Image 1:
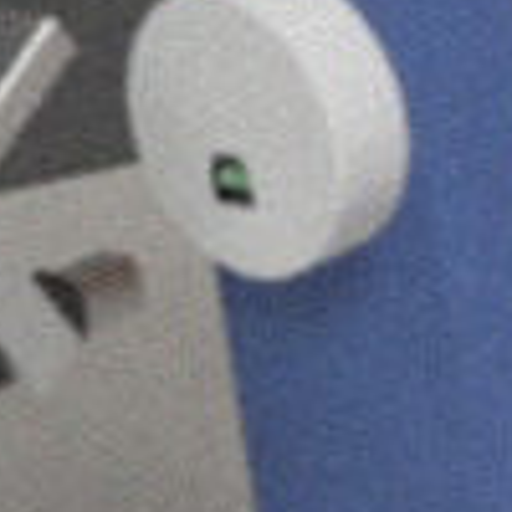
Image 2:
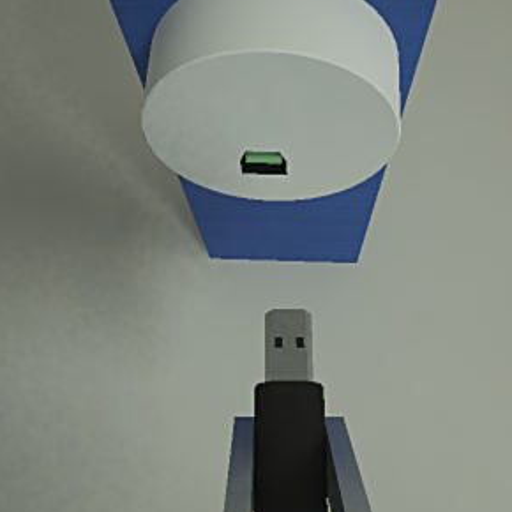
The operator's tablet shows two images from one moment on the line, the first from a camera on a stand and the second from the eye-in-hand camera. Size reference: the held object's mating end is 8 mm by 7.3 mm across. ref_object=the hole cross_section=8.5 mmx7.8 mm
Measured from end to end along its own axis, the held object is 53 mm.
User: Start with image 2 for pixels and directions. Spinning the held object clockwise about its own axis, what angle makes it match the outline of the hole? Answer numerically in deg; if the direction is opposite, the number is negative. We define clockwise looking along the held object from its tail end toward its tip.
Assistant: -3
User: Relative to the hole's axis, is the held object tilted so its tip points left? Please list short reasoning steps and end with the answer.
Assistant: Tip at (287, 314)
30 mm back along its center line: (290, 503)
If it were straight, that would be at (280, 502)
The difference has a component of 10.3 px right
At about 6.51 px/mm, that's 10.3 / 6.51 = 1.6 mm
Its tail end leans asin(1.6 / 30) = 3° that way, so its tip points left
So: Yes
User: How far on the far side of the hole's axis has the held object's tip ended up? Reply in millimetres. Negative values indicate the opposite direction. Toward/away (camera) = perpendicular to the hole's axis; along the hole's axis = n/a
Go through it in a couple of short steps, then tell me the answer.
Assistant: Image 2: tip at (287, 314), hole at (263, 163)
Image 1: tip at (122, 276), hole at (231, 180)
Let g be the gap along the axis, d the offset away from image 2's camera, and s the offset to the right in image 2
s ≈ 5.6 mm
In image 2 it looks 25.0 mm out along the axis: 0.86 g + 0.52 d - 0.02 s = 25.0
In image 1 it looks 5.9 mm across the axis (down is positive): 0.9 d + 0.43 s = 5.9
Solving: g = 26.9 mm, d = 3.9 mm
So: +3.9
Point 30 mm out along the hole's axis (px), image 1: (74, 250)
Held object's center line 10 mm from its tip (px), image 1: (70, 302)
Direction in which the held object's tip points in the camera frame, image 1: [0.64, -0.27, 0.71]
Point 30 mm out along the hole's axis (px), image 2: (253, 324)
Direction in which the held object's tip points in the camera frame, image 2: [0.00, -0.95, 0.32]
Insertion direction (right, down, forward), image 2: [0.05, -0.94, 0.32]
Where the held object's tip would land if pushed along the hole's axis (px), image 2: (293, 175)
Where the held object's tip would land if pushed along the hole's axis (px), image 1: (262, 212)
